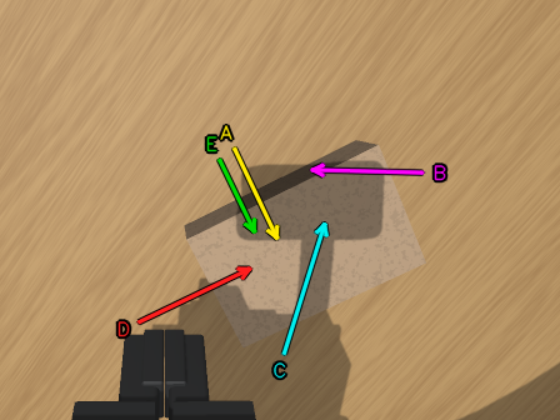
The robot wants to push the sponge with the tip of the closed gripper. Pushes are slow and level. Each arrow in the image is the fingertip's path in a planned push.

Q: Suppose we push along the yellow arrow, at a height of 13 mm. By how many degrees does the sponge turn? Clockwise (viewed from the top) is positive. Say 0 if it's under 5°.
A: -12
